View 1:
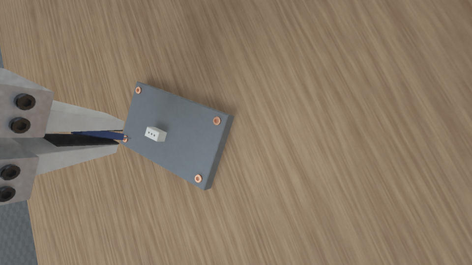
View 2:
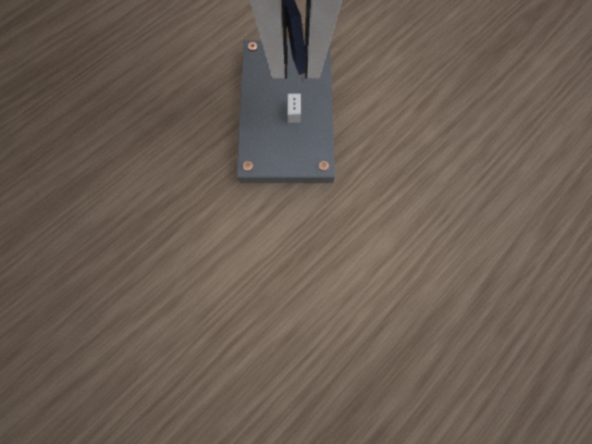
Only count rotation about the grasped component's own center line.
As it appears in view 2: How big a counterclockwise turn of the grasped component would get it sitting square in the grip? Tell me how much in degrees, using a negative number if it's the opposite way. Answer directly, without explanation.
-18
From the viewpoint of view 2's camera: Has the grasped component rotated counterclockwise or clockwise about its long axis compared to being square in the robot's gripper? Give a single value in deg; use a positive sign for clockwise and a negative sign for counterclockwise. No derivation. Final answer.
-18
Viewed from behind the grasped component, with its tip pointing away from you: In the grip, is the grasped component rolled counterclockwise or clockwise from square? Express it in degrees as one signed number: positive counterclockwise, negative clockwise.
18
